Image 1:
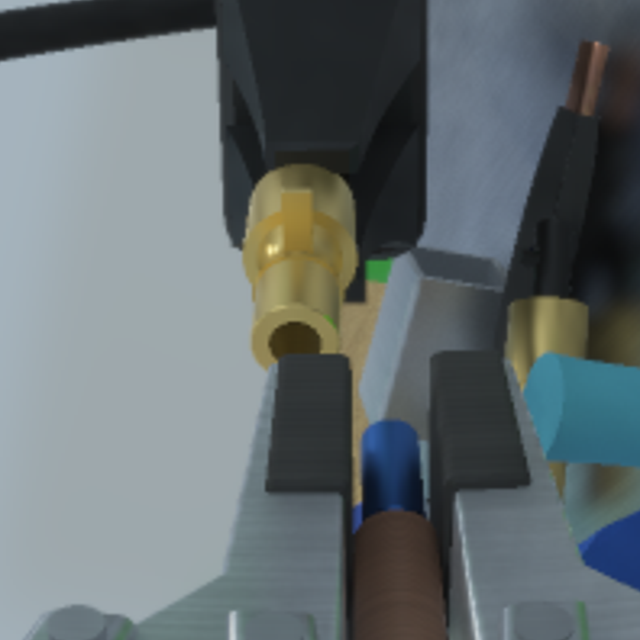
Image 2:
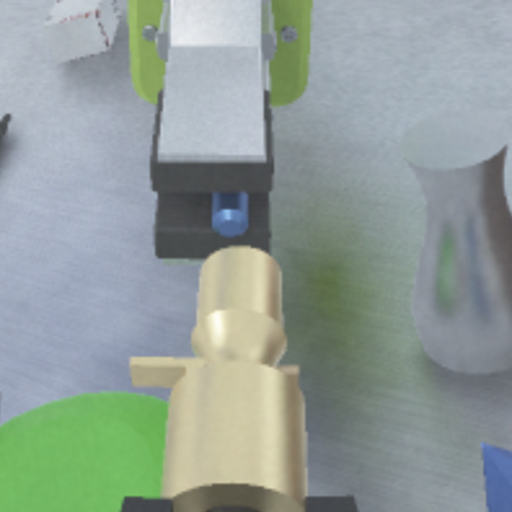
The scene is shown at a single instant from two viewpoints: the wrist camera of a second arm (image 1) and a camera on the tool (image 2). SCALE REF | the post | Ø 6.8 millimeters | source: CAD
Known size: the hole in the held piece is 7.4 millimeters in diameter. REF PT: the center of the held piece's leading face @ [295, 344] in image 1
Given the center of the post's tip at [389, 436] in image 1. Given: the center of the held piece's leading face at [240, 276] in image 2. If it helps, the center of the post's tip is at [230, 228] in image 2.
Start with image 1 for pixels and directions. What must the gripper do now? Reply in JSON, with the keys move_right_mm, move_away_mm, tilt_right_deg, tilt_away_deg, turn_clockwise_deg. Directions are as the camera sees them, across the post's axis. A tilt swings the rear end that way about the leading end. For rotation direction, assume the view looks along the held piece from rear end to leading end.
{"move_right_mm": 12.1, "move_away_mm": -2.1, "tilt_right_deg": 1, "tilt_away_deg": 1, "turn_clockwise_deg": 0}
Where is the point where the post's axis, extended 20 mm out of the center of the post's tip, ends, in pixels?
[384, 352]
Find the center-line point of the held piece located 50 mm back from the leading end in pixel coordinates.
[302, 198]
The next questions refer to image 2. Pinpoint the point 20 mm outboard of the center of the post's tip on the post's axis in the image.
[229, 305]
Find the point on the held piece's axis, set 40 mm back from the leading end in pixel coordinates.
[234, 491]
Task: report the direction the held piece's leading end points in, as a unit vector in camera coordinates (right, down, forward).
[0.00, -0.54, 0.84]
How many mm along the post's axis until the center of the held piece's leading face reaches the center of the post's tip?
25.6 mm
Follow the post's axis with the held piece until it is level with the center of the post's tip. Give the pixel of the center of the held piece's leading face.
[240, 175]
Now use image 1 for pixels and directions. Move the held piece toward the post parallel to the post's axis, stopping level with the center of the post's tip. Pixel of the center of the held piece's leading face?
[286, 448]
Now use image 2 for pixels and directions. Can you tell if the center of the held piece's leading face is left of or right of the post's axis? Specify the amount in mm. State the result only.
right, 1.8 mm
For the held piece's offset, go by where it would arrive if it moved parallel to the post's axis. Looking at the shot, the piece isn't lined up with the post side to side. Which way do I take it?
Left
